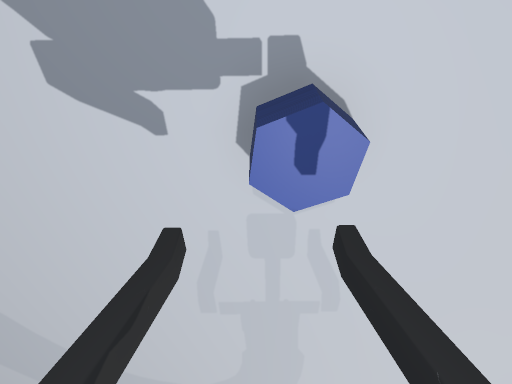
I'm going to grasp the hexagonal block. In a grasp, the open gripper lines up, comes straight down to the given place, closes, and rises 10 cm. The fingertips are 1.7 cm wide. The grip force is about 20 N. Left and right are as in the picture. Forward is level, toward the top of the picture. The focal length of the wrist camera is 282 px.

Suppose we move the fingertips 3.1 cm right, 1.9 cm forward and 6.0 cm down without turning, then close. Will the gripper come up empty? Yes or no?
No

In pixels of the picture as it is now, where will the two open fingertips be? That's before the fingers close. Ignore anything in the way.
[244, 154] and [364, 152]

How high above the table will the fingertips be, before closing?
2.7 cm
